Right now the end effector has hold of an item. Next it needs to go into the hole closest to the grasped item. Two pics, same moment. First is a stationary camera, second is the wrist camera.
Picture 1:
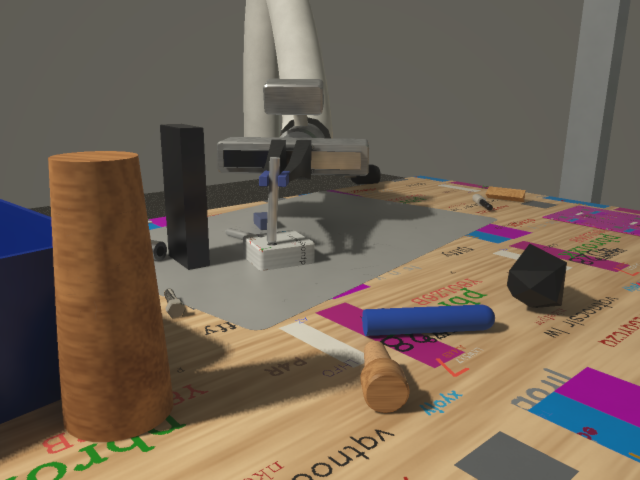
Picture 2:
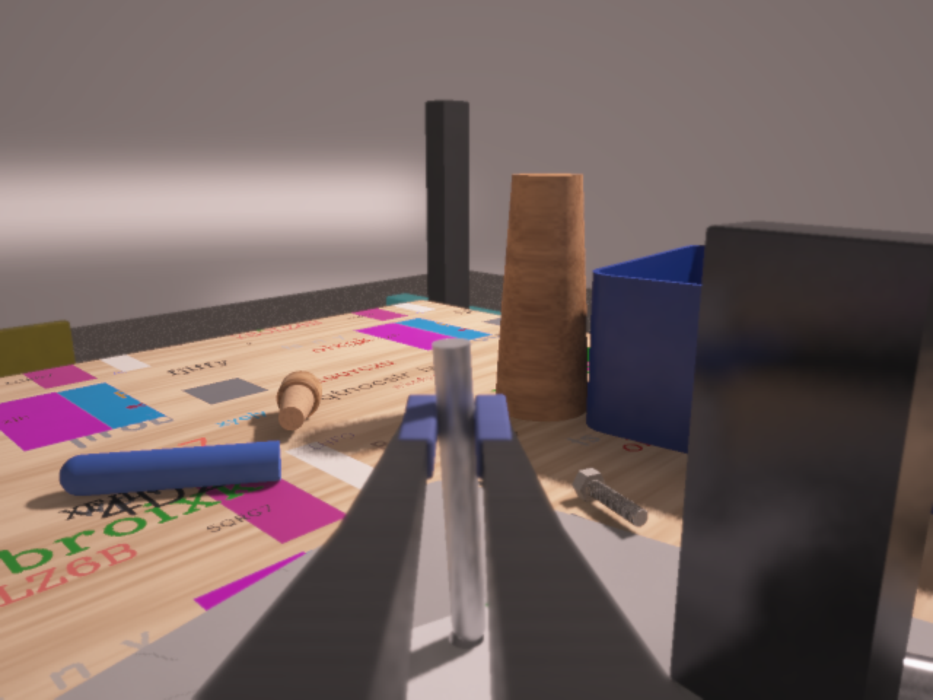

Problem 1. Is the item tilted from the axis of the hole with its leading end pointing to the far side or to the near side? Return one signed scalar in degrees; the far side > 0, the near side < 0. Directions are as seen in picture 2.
0
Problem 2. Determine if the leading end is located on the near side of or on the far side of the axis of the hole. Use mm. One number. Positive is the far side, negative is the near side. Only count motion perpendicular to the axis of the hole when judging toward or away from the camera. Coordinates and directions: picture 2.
-0.5
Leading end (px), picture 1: (271, 243)
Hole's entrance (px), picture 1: (272, 244)
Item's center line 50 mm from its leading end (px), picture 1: (274, 175)
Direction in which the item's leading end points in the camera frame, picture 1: [-0.07, 0.96, 0.28]
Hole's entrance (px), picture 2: (466, 637)
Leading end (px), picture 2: (470, 638)
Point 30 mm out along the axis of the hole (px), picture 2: (466, 503)
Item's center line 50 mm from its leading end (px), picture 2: (455, 406)
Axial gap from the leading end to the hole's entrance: 0.2 mm
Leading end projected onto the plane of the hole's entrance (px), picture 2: (470, 638)
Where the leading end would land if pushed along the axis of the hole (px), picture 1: (271, 243)
